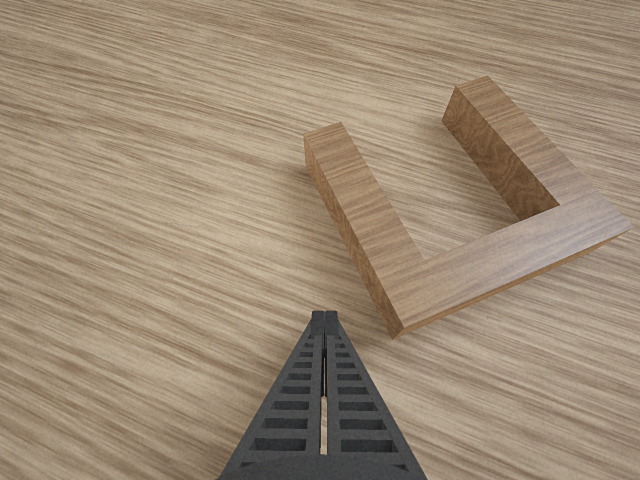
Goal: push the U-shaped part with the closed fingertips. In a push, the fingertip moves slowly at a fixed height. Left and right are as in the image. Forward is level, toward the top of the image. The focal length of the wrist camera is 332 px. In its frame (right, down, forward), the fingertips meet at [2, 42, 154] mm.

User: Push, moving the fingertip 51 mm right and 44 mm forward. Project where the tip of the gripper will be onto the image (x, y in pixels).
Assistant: [421, 244]

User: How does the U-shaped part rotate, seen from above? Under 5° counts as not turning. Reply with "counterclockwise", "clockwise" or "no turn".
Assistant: no turn
